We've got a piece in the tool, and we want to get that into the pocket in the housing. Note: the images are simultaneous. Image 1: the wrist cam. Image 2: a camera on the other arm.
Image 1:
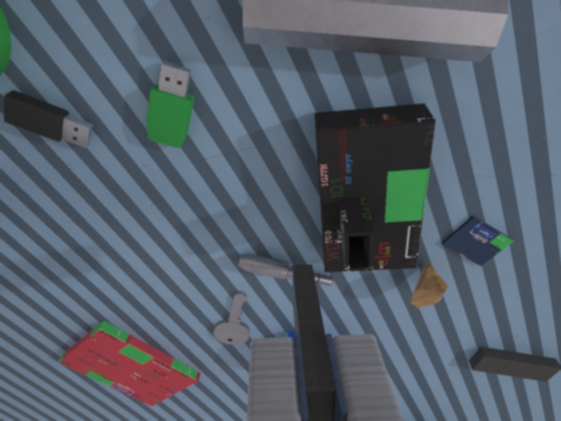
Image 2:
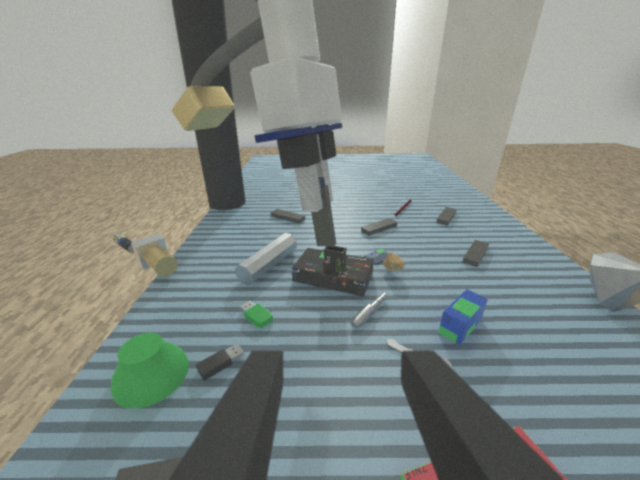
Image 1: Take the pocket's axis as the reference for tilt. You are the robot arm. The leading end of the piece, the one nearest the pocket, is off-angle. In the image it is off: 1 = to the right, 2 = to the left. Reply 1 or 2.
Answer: 2
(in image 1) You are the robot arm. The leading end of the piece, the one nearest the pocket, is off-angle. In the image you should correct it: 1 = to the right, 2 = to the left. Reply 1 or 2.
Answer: 1
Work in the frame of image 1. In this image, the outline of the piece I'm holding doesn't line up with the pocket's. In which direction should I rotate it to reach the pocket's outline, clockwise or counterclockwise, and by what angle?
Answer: Counterclockwise, 5°.
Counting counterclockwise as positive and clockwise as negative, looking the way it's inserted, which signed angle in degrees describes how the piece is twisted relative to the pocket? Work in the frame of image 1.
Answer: -5°
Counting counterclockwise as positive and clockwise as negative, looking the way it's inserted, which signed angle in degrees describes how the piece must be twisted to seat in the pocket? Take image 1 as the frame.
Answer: 5°
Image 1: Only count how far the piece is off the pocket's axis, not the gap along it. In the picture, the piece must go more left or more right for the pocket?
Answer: More right
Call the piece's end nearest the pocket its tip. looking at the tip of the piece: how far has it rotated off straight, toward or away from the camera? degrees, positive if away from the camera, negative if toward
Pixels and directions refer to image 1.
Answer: +11°
